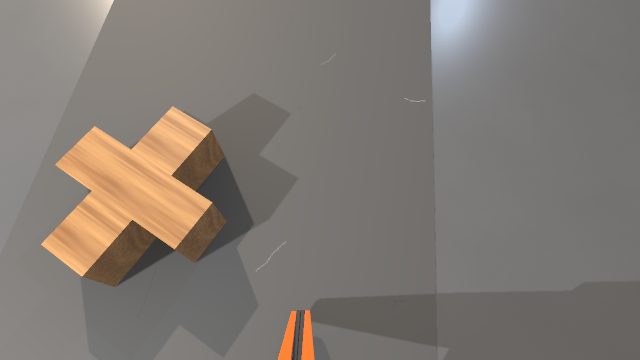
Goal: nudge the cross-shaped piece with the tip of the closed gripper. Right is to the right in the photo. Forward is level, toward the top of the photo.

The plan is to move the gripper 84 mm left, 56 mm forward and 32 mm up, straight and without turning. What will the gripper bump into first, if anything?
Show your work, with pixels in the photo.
Path of the gripper's tip: (301, 316) to (111, 179)
Height above the table: 6 mm to 38 mm
After 58 mm, a finger hits the cross-shaped piece at (187, 235).
Answer: The cross-shaped piece
